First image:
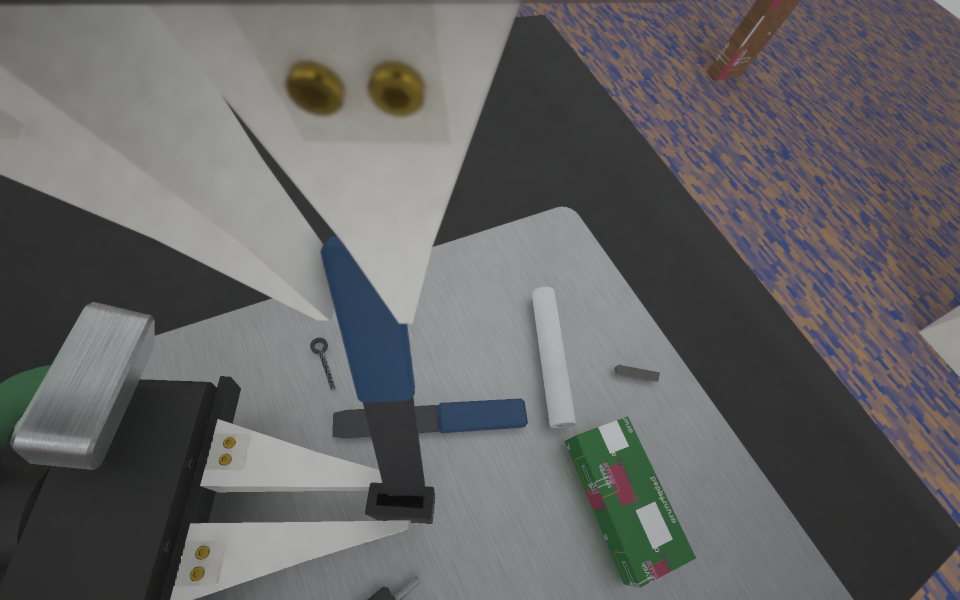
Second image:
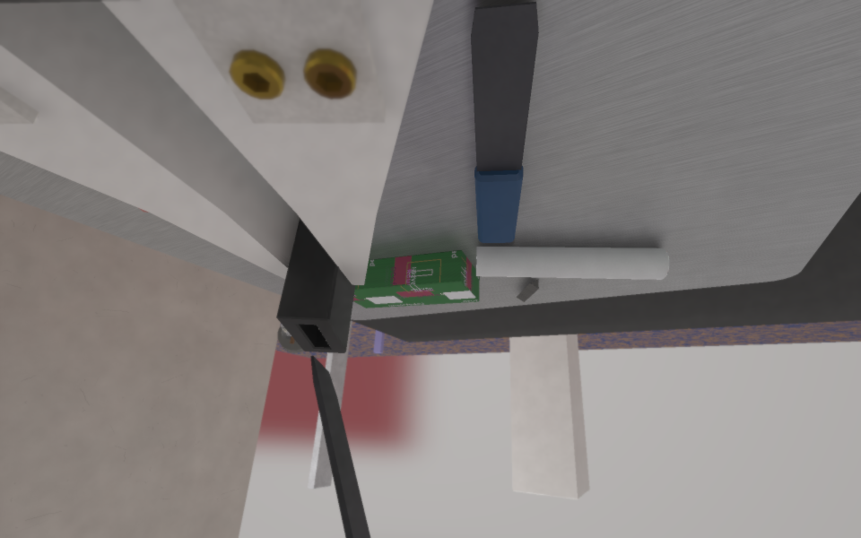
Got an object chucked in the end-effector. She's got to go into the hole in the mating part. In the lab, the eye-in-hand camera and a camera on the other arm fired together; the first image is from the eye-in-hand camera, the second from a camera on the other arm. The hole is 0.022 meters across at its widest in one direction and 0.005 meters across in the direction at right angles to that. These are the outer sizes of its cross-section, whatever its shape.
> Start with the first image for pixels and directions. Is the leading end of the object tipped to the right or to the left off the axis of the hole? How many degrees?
3.7° right

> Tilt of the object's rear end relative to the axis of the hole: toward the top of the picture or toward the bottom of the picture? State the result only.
Up

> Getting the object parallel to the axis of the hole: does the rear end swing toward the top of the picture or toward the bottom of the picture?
Down

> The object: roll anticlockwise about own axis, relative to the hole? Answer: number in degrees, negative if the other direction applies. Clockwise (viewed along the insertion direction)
+5.6

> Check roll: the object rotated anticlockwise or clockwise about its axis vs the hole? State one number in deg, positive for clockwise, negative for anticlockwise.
-5.6

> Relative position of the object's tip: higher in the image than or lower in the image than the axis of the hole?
Higher

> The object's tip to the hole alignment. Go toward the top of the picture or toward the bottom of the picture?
Down

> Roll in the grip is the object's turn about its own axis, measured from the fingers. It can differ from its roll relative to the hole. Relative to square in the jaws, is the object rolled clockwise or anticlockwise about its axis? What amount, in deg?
6.9° anticlockwise
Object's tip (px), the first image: [406, 494]
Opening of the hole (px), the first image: [400, 500]
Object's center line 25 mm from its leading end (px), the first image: [400, 464]
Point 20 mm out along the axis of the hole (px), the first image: [396, 496]
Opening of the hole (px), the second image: [314, 337]
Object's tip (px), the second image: [320, 364]
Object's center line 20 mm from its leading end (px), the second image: [335, 431]
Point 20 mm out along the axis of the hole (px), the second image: [302, 407]
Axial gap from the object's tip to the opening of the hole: 7.2 mm
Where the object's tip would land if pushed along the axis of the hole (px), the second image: [324, 341]
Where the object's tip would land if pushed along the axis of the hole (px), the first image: [407, 495]
